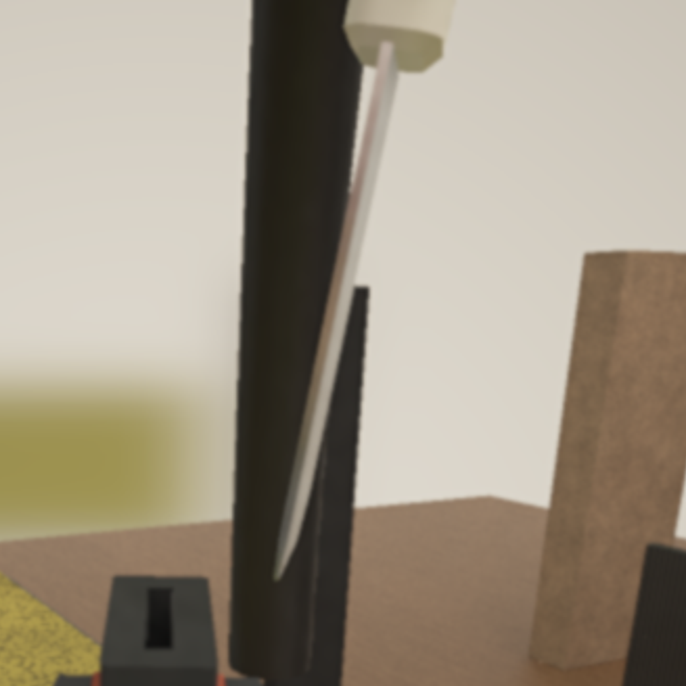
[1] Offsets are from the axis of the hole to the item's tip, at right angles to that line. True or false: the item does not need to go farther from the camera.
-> True
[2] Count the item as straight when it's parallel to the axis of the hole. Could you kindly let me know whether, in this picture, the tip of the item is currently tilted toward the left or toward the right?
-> The tip is tilted toward the left.
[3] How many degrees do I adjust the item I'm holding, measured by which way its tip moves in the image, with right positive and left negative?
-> 7°
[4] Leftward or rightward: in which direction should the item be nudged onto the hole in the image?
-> Leftward
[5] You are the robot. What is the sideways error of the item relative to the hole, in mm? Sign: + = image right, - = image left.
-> +19.7 mm
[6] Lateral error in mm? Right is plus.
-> 19.7 mm
